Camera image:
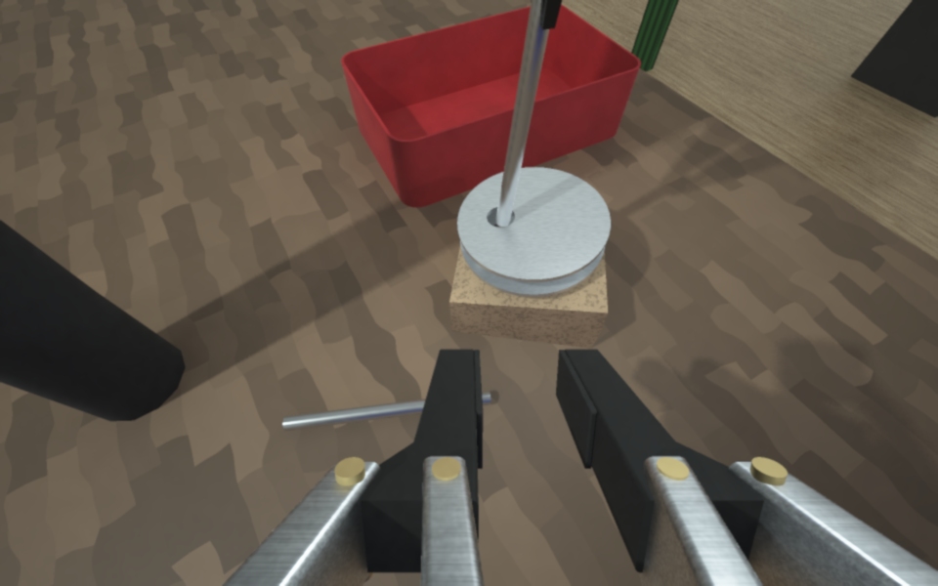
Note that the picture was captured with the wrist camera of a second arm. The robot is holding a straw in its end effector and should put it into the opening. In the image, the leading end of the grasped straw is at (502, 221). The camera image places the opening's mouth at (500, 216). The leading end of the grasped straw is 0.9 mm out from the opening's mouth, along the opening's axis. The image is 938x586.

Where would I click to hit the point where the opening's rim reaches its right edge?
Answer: (514, 215)
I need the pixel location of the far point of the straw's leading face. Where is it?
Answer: (502, 216)
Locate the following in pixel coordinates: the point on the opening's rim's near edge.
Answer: (501, 227)
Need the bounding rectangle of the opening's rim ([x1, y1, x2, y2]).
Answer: [486, 206, 514, 227]
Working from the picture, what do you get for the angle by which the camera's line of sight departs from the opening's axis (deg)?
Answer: 44
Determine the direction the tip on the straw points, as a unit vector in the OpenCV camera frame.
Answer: [-0.06, 0.58, 0.81]
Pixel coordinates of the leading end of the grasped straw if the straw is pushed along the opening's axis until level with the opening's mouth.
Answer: (502, 222)
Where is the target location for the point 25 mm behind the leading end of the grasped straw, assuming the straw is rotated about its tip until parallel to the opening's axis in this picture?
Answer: (501, 193)
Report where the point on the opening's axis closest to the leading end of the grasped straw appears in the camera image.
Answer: (500, 215)
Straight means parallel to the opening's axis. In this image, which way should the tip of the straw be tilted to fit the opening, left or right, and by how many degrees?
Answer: Right, 9 degrees
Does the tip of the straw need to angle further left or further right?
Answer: Further right
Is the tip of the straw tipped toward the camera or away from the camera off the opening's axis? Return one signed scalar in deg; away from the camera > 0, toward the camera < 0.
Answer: -3
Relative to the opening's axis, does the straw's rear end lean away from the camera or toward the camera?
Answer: Away
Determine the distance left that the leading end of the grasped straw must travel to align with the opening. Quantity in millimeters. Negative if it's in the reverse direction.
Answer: 1.2
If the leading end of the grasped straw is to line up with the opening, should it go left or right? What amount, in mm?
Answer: 1.2 mm left
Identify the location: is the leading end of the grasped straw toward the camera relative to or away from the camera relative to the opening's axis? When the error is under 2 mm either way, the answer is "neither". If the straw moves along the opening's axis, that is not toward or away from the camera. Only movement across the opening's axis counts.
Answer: Toward
